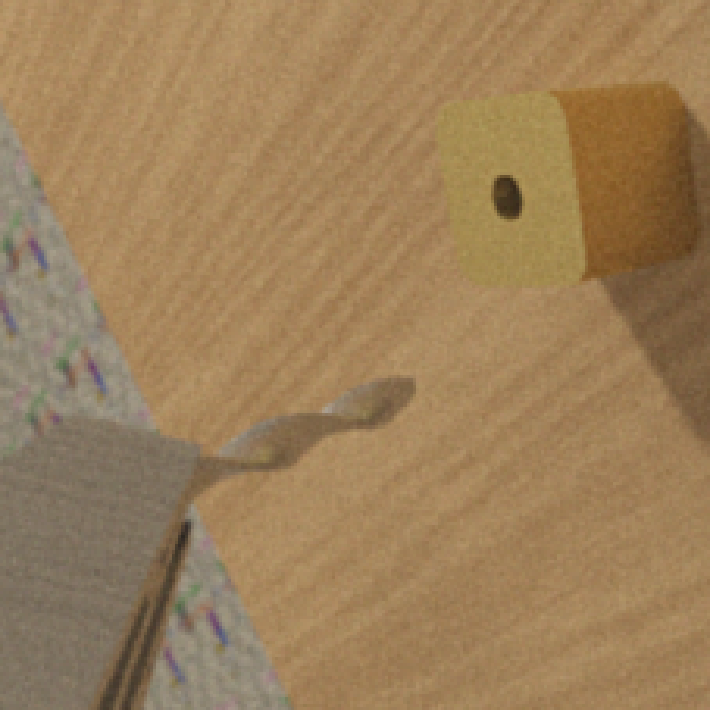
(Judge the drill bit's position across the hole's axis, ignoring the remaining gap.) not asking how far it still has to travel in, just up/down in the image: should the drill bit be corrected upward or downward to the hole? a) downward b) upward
b
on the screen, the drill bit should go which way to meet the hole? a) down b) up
b
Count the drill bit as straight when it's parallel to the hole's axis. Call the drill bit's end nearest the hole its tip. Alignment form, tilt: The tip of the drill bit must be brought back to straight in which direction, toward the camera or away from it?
The tip must be brought back 11.5° toward the camera.
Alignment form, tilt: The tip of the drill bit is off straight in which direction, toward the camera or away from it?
The tip is off straight by 11.5° away from the camera.
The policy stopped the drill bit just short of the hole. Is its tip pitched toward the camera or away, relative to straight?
Its tip is pitched away from the camera.
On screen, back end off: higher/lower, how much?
Lower, 3.2°
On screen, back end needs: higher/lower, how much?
Higher, 3.2°
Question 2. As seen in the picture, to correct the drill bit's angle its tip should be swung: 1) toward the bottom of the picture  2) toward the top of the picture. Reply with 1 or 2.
1
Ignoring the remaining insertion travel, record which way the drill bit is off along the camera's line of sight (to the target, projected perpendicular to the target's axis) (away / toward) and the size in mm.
Away, 6.6 mm
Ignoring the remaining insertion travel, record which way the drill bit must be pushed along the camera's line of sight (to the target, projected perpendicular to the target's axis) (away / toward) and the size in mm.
Toward, 6.6 mm
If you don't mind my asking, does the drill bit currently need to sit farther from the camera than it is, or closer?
closer
